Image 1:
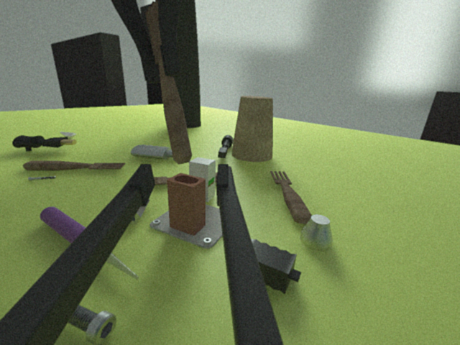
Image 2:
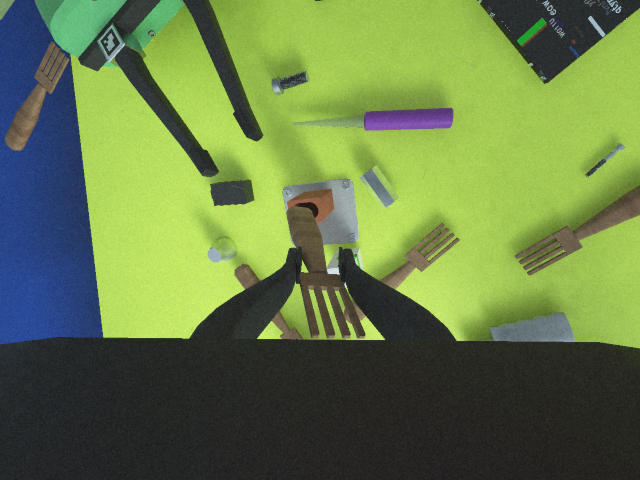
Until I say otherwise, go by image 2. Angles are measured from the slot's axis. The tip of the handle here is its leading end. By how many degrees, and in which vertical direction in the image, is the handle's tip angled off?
9° up
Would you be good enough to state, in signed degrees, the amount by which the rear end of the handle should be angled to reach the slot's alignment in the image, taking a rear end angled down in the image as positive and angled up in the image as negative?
-9°
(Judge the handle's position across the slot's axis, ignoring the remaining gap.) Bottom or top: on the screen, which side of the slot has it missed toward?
top
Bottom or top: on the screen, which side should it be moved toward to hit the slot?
bottom
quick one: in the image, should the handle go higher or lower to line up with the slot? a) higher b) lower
b
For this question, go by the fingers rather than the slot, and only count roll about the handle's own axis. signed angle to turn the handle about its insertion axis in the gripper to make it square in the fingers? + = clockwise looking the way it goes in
-9°
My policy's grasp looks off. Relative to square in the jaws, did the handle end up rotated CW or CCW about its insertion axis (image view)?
CW
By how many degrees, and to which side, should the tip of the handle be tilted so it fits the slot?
23° to the right
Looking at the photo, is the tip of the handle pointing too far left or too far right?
It's pointing too far left.
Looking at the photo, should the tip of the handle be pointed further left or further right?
It should be pointed further right.
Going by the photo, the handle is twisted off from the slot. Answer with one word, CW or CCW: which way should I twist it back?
CCW
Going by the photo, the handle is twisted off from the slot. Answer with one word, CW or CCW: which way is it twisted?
CW
